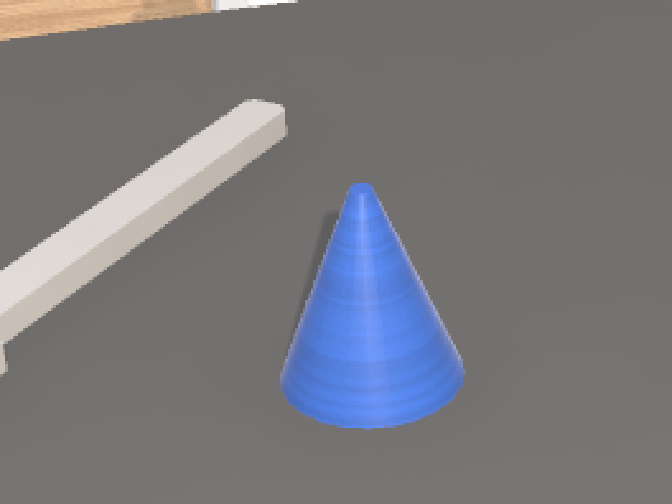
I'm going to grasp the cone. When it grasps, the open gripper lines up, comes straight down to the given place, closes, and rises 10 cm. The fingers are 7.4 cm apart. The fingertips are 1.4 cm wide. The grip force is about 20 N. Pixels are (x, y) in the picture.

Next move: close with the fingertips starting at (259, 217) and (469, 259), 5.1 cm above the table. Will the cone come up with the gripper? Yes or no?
Yes
